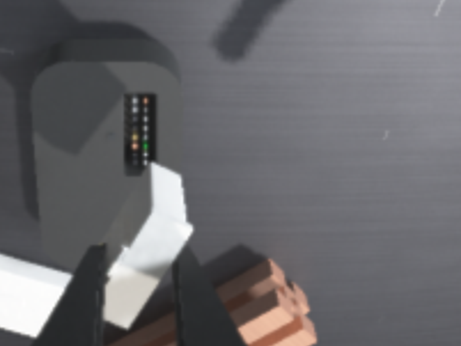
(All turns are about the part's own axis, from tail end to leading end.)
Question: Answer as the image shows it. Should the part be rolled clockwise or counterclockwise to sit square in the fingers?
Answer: Counterclockwise
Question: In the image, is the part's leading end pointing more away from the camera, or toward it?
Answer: Away
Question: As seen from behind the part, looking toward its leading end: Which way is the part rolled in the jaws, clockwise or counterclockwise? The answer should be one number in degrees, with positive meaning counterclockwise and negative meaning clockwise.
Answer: -28
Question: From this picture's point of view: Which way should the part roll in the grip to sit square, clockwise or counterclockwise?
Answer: Counterclockwise
